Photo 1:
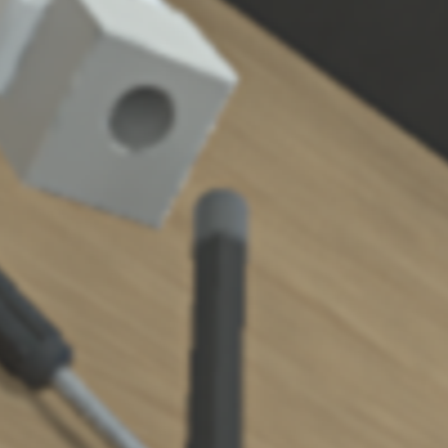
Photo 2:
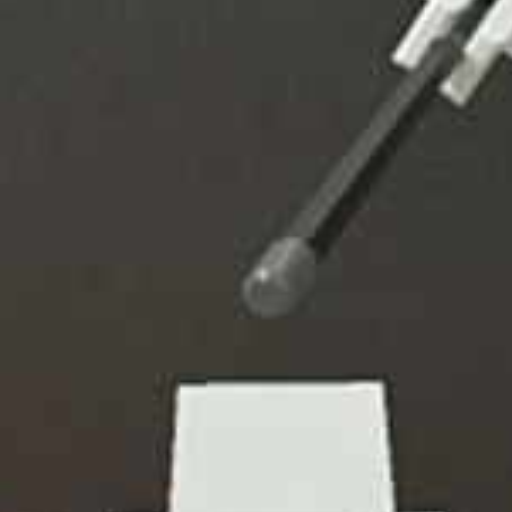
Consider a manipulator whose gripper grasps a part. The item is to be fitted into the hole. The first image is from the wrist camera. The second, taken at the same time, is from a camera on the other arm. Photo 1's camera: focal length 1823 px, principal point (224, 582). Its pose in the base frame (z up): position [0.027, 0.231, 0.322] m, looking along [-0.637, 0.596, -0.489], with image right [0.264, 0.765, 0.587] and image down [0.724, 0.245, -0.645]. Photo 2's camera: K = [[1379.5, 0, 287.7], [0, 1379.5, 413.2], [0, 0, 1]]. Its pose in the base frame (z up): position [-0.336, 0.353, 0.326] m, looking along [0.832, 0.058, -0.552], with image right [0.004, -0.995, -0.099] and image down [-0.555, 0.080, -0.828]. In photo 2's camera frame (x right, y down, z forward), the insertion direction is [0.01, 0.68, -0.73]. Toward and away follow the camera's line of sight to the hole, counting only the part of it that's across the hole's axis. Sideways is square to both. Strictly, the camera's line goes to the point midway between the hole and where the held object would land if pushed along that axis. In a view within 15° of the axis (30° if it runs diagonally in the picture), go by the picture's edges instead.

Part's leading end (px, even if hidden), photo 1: (221, 209)
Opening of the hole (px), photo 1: (142, 120)
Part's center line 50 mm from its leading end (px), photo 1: (215, 424)
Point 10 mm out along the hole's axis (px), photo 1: (164, 150)
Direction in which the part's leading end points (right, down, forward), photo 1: [0.01, -0.65, 0.76]
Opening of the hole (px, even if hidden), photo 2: (277, 445)
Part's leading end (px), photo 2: (266, 297)
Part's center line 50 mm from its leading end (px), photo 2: (363, 166)
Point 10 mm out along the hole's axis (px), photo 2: (276, 391)
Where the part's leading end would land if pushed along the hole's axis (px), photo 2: (266, 441)
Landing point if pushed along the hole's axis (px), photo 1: (151, 118)

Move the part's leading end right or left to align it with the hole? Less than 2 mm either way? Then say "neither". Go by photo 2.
neither

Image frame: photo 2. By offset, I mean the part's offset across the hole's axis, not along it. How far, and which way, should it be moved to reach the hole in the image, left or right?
1 mm right

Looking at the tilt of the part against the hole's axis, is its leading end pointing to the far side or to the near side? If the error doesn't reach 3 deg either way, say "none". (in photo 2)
Near side

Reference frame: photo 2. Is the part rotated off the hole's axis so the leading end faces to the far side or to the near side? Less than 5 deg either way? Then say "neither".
Near side

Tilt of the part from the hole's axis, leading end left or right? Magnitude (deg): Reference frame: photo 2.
Left, 18.9 deg

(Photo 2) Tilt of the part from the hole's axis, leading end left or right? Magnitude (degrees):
Left, 18.9 deg

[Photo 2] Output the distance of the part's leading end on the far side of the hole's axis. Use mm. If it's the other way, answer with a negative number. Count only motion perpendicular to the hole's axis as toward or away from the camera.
-1

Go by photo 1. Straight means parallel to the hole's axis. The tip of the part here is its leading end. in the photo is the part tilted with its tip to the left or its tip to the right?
right
